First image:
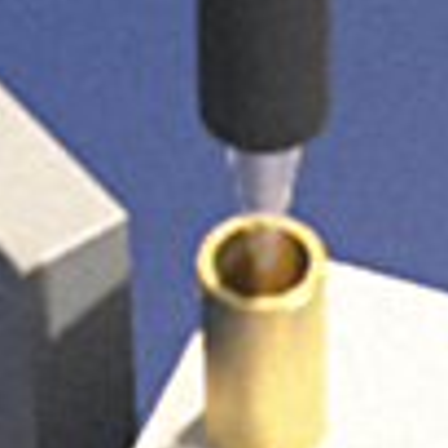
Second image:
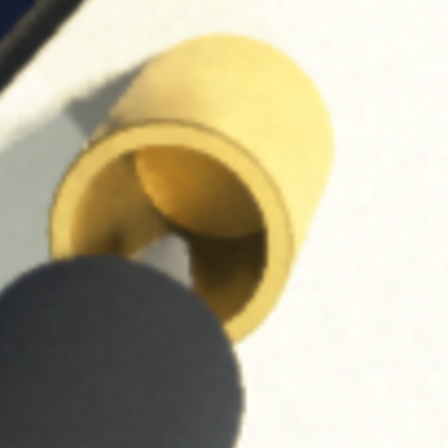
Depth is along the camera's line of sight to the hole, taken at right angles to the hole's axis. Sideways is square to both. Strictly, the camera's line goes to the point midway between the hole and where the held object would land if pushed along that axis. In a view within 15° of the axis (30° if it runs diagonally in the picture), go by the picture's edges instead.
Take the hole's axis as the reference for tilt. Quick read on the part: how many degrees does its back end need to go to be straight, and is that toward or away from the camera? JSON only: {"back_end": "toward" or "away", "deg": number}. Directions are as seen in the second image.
{"back_end": "toward", "deg": 1.7}
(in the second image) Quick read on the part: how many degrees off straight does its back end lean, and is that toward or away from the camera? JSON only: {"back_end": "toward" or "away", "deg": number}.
{"back_end": "away", "deg": 1.7}
